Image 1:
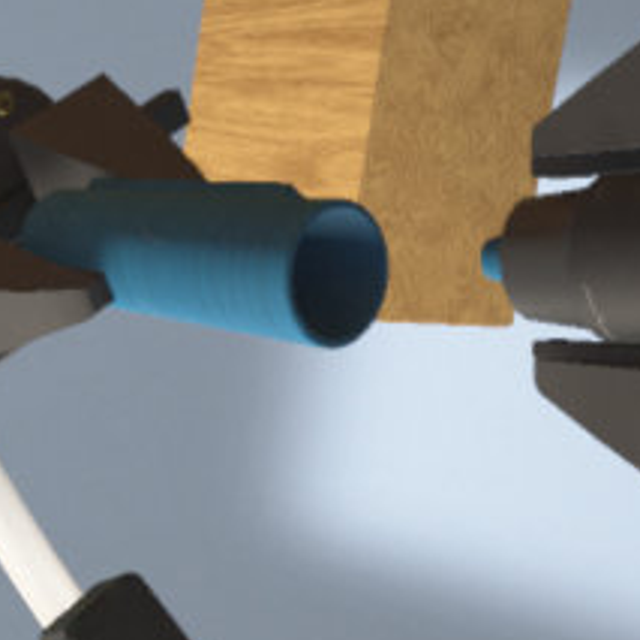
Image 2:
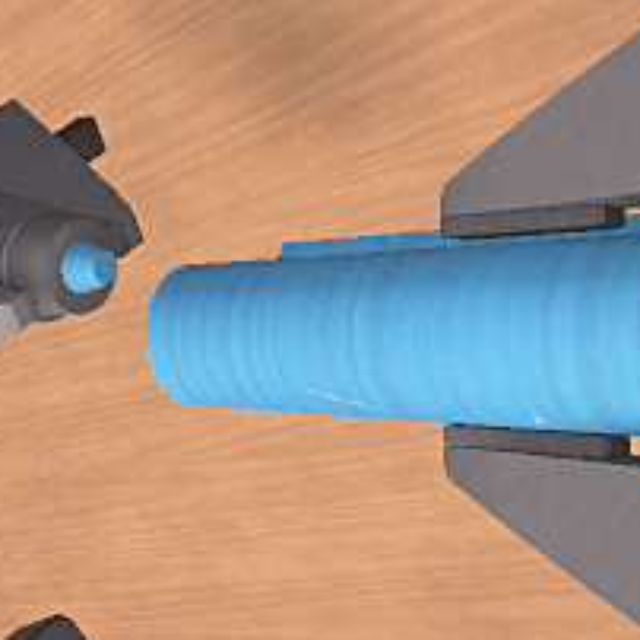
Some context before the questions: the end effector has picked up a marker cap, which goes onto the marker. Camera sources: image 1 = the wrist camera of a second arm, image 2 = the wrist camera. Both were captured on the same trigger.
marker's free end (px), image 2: [106, 267]
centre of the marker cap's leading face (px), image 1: [339, 274]
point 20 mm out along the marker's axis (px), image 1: [343, 259]
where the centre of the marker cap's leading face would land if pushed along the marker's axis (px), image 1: [447, 275]
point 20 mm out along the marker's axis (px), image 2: [216, 272]
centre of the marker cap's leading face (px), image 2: [192, 335]
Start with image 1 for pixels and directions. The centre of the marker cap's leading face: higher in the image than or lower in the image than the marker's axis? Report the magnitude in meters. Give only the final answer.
lower, 0.0020 m
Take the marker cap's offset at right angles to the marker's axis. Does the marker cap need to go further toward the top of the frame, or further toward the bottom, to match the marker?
Further toward the top
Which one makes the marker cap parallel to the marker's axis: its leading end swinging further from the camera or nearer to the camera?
further
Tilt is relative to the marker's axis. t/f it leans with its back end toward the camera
false
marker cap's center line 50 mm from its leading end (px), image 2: [618, 335]
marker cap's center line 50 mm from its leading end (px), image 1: [93, 246]
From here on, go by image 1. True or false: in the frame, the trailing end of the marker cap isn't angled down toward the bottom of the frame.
True
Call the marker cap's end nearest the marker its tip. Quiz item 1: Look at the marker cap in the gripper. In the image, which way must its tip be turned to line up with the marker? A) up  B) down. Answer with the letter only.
A
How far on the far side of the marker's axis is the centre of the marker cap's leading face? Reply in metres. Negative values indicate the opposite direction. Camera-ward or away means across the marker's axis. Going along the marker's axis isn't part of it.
-0.0087
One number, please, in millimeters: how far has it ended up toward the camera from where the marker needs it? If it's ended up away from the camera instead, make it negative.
+8.7 mm
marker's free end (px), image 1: [491, 258]
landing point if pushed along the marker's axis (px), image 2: [116, 326]
